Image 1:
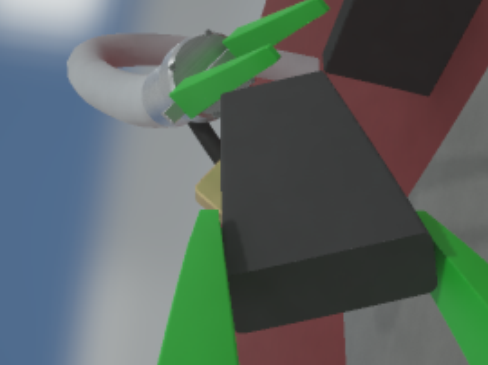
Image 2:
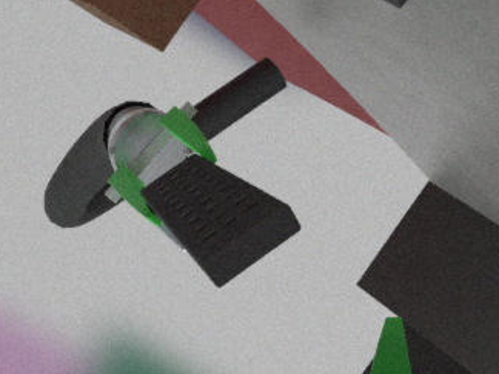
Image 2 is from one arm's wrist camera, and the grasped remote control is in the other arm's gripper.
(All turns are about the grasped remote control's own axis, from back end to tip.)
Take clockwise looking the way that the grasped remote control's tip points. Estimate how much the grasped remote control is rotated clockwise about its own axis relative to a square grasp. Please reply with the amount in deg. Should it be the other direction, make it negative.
-15
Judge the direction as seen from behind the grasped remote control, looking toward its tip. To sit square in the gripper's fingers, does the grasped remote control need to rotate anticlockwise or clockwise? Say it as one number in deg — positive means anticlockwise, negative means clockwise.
-15
